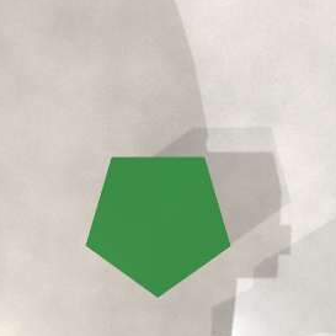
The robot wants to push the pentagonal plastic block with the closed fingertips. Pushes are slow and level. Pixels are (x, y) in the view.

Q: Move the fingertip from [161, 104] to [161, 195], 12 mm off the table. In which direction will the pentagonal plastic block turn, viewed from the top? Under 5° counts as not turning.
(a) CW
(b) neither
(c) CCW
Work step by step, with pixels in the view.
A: In the view, it goes mostly down.
The center of mass is at [159, 223].
The push's line passes through the center of mass.
Pushing down, through the center of mass, slides it with almost no turn.
Answer: b
